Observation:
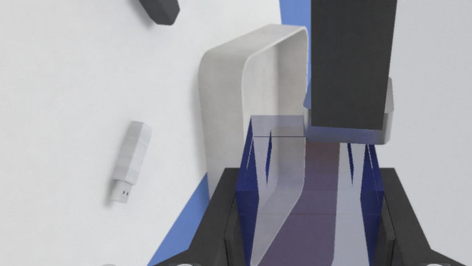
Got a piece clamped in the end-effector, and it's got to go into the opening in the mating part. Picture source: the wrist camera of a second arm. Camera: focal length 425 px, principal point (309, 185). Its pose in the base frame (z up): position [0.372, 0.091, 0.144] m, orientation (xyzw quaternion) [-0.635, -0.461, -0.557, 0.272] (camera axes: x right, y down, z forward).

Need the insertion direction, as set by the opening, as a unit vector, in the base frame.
[0.98, 0.21, -0.02]
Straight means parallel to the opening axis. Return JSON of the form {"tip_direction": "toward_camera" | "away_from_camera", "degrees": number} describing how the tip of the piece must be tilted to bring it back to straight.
{"tip_direction": "away_from_camera", "degrees": 2}
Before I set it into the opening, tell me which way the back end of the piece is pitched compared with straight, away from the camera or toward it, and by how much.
Away from the camera by 2°
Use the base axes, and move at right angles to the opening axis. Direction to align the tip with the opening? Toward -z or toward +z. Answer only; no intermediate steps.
-z
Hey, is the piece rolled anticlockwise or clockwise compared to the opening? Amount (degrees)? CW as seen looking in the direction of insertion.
7° clockwise
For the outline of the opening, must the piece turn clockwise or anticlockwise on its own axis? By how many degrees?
7° anticlockwise
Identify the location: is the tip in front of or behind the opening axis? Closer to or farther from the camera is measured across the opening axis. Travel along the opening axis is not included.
behind
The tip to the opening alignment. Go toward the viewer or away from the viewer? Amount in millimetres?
5.1 mm toward
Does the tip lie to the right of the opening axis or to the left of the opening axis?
right
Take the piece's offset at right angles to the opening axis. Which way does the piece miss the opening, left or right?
right
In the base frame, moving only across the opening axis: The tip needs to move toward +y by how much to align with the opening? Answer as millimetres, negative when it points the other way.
-7.2
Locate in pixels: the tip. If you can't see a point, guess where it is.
(347, 122)
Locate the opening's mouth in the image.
(309, 148)
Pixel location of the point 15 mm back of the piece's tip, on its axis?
(351, 68)
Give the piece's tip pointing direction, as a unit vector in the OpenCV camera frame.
[0.00, 0.80, 0.61]
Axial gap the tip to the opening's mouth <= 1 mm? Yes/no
no
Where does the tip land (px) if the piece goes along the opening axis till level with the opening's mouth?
(346, 139)
